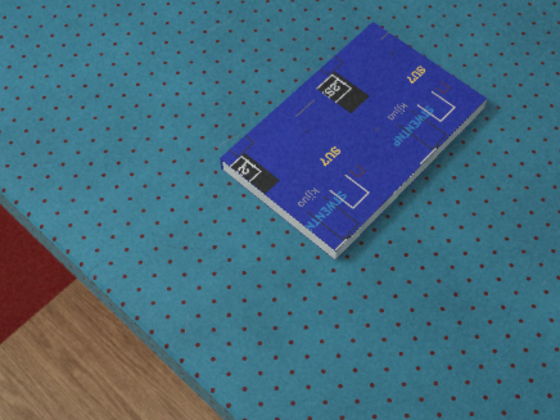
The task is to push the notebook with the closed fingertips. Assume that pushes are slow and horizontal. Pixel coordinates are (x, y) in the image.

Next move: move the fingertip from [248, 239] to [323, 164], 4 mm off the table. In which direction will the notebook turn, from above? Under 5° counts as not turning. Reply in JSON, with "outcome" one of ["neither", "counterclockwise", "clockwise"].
{"outcome": "neither"}
